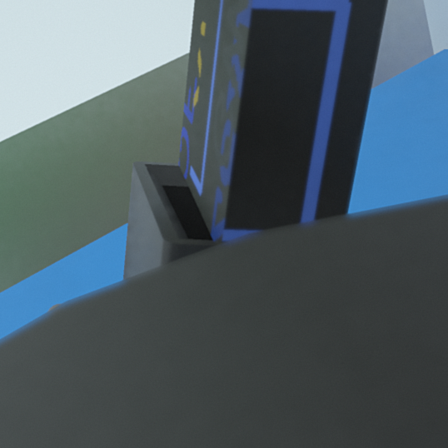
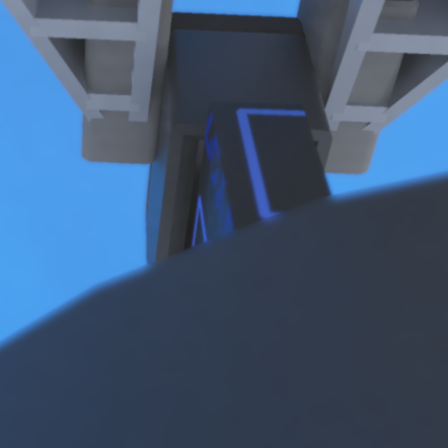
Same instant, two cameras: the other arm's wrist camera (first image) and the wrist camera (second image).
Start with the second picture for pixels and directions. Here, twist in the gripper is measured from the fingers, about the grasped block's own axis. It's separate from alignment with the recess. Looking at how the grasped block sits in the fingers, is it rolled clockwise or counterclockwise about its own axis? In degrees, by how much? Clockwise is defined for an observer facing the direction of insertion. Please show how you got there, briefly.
Across its leading end, its midline runs from (196, 201) to (281, 204)
Square in the fingers, that would run from (196, 201) to (281, 204)
So it's rolled about 0°
Answer: 0°
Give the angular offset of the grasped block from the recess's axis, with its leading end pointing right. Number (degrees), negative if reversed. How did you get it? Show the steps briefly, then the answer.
Leading end at (238, 203)
10 mm back along its center line: (250, 262)
If it were straight, that would be at (247, 268)
The difference has a component of 3.7 px right
At about 10.25 px/mm, that's 3.7 / 10.25 = 0.4 mm
Its tail end leans asin(0.4 / 10) = 2° that way, so its leading end points left
Answer: -2
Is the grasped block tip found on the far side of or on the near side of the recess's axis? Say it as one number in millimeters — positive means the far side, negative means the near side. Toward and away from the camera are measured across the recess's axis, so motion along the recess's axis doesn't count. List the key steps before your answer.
The second picture: leading end at (238, 203), recess at (231, 243)
The first picture: leading end at (245, 205), recess at (227, 198)
Let g be the gap along the axis, d the offset away from the second picture's camera, and s the offset to the right in the second picture
s ≈ 1.4 mm
In the second picture it looks -4.2 mm out along the axis: 0.68 g + 0.73 d - 0.01 s = -4.2
In the first picture it looks -0.5 mm out along the axis: 0.97 g + 0.21 d - 0.1 s = -0.5
Solving: g = 1.1 mm, d = -6.7 mm
Answer: -6.7
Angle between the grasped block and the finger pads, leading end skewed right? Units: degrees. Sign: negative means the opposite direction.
0
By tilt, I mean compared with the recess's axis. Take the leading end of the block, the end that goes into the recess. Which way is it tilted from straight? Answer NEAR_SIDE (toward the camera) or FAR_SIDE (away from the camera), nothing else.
FAR_SIDE
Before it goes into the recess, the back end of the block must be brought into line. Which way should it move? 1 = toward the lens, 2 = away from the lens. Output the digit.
2
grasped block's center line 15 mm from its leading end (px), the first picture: (268, 38)
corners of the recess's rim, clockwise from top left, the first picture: (163, 168), (247, 172), (314, 239), (198, 233)
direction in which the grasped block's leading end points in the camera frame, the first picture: [-0.03, 0.92, 0.39]
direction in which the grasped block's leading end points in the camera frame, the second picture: [0.03, -0.61, 0.79]
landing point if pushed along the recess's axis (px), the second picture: (238, 196)
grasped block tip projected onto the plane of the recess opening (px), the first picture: (244, 217)
